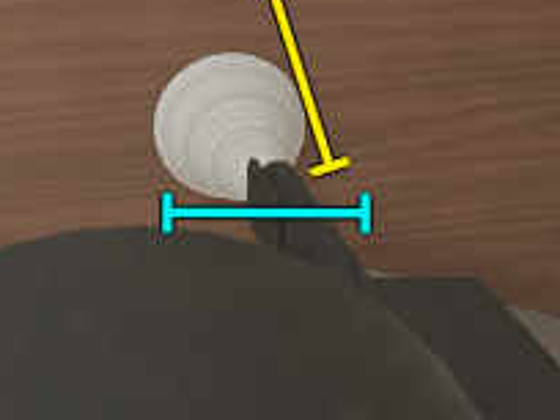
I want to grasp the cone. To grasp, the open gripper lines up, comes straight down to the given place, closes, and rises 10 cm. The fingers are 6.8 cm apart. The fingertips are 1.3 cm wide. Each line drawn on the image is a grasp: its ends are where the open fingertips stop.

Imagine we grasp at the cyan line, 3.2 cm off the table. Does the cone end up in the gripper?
No.
